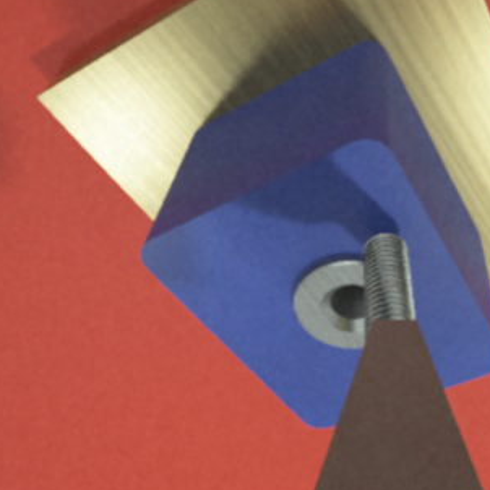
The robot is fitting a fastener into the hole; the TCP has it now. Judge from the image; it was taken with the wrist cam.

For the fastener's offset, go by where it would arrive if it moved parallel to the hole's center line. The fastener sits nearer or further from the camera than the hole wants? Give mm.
Nearer, 15 mm.

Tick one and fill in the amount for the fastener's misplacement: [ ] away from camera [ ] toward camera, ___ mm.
Toward camera, 15 mm

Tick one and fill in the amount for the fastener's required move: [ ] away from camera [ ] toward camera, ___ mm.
Away from camera, 15 mm

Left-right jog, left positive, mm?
6 mm
